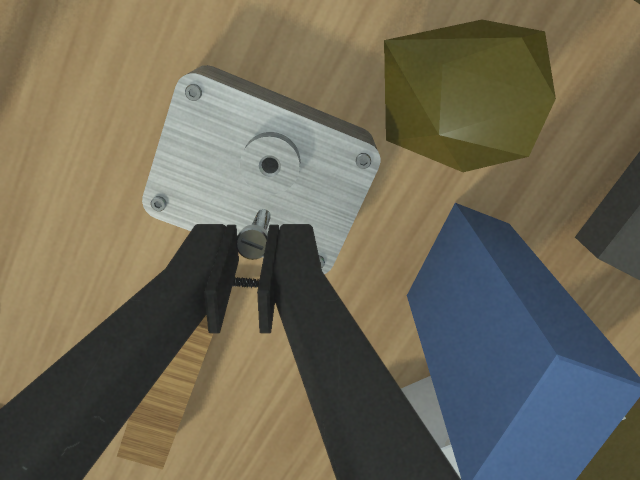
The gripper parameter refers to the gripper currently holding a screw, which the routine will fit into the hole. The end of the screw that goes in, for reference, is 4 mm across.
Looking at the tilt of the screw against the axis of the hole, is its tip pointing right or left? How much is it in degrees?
right, 2°

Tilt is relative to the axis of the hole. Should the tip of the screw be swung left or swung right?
It should be swung left.

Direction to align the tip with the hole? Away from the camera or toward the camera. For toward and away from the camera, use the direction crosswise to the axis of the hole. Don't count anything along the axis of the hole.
toward

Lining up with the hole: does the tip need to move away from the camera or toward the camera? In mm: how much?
toward, 8.8 mm

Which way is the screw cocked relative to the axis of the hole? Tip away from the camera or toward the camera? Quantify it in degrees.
away, 8°

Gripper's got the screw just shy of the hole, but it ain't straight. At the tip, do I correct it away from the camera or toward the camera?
Toward

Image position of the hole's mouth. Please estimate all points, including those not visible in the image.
[269, 166]

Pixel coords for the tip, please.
[263, 215]

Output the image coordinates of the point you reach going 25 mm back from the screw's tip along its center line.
[254, 239]

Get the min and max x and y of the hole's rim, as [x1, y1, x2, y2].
[261, 158, 278, 174]

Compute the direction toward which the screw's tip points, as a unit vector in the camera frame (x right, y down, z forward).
[0.00, -0.26, 0.97]

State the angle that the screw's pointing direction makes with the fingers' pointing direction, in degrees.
12°

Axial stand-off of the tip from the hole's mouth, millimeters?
18.1 mm

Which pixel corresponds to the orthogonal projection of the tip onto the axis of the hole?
[264, 184]

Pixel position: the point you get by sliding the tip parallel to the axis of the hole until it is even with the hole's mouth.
[269, 194]
